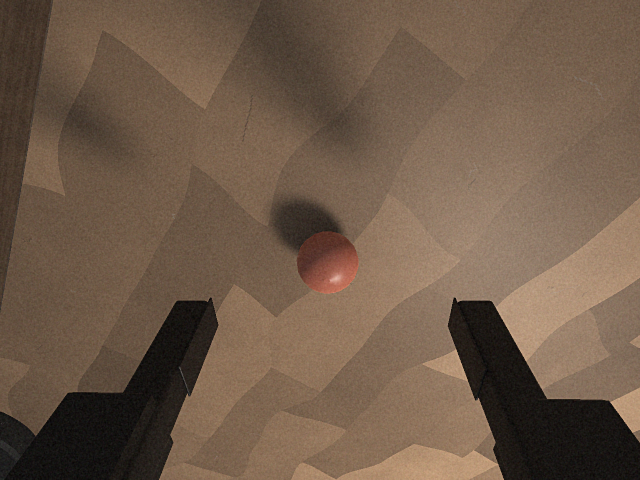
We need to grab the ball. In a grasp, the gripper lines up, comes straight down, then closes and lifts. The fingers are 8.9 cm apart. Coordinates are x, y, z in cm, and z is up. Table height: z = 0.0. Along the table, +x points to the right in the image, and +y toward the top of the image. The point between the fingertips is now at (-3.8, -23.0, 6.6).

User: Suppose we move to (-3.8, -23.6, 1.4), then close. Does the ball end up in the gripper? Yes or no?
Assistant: Yes

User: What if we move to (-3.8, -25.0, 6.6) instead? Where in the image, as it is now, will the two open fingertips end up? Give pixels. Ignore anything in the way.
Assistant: (221, 348) and (439, 350)

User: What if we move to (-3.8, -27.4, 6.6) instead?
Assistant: (230, 385) and (430, 388)
